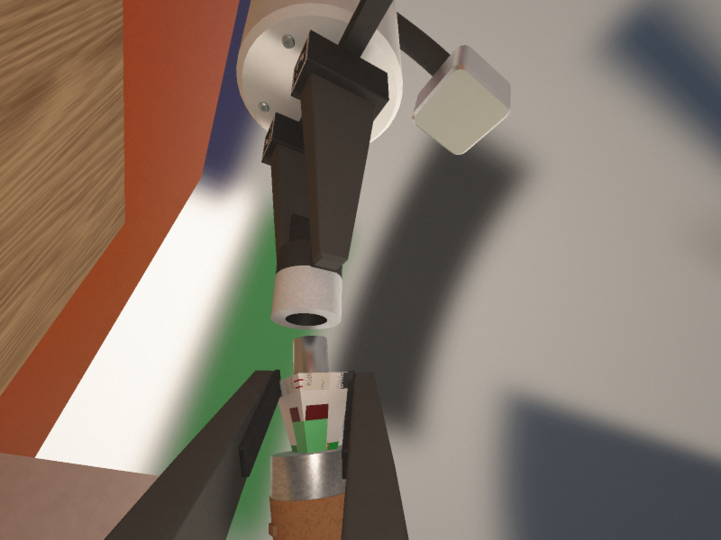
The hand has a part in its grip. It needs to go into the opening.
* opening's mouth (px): (306, 319)
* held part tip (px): (309, 339)
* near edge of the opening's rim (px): (306, 313)
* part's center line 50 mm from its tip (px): (316, 508)
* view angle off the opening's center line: 73 degrees
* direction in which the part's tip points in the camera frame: [-0.10, -0.92, 0.39]
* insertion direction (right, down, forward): [-0.01, -0.90, 0.44]
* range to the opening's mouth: 11.4 cm
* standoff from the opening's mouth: 3.3 mm
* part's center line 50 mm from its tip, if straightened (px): (299, 511)
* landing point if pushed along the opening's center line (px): (310, 330)
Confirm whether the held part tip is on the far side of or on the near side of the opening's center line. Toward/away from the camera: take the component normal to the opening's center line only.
far side
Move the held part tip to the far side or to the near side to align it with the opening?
near side
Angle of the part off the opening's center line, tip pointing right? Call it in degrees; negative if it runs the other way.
-6
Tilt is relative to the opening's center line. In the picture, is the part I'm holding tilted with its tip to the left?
Yes
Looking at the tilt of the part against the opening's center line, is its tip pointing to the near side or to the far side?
near side
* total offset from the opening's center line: 11.7 mm
